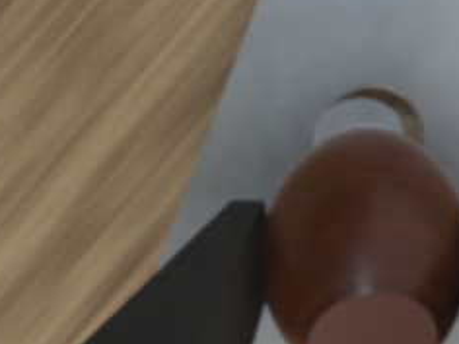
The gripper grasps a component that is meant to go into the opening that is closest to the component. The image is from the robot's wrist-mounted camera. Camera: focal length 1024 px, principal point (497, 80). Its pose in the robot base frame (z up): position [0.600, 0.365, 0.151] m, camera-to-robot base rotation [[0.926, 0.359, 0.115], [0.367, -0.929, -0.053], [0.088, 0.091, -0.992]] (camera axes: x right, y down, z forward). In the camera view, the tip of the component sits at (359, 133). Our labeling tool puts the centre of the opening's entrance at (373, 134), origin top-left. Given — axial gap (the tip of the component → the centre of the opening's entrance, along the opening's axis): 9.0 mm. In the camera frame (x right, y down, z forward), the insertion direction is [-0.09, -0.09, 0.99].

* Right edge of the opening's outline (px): (419, 134)
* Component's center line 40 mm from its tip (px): (369, 298)
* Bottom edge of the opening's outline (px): (373, 180)
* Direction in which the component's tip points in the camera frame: [-0.15, -0.53, 0.84]
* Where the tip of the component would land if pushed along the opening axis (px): (361, 126)
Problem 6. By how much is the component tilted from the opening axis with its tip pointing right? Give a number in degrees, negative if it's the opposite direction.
-4
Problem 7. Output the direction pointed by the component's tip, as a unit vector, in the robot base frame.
[-0.23, 0.39, -0.89]
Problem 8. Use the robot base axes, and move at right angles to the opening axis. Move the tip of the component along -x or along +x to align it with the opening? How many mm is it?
+x, 2.5 mm
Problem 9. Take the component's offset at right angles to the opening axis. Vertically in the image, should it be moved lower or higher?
Lower
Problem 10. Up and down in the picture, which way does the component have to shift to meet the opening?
Down
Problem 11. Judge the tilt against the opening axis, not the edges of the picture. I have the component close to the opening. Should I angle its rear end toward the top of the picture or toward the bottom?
Top
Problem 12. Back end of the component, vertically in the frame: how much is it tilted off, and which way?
27°, down
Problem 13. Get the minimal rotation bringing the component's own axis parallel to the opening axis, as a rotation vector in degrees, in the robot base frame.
[-23, -14, 0]
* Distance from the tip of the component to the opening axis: 2.5 mm
